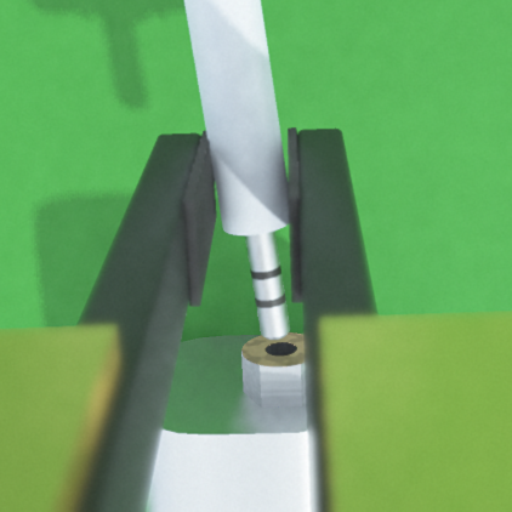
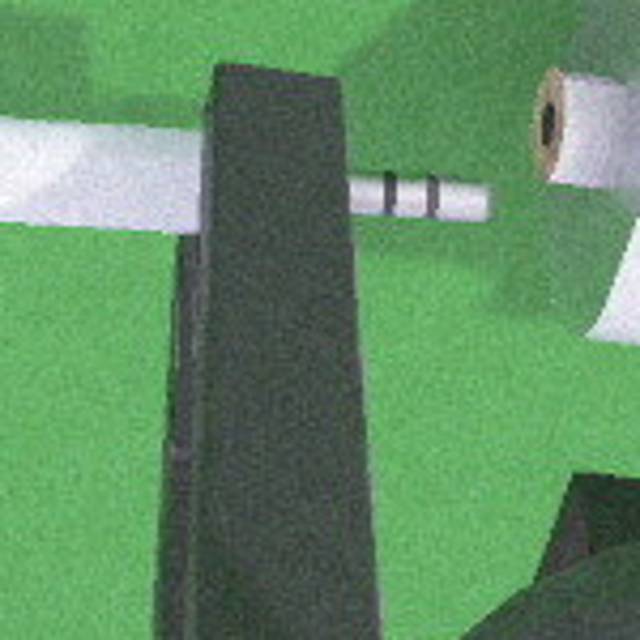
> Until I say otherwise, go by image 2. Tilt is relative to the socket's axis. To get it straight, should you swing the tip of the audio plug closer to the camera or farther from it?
farther
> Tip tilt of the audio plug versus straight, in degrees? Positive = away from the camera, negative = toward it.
-4.5°
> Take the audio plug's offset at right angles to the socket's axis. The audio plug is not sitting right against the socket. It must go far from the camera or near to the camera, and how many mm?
Far from the camera, by 8.1 mm.
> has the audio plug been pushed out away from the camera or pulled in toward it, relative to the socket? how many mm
pulled in toward the camera, 8.1 mm
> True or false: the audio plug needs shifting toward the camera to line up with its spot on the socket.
False
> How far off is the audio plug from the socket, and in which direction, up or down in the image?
6.9 mm down
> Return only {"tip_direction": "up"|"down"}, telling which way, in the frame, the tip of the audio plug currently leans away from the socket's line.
{"tip_direction": "up"}
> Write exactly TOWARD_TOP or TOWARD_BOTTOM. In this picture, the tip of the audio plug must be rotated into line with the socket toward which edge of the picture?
TOWARD_BOTTOM
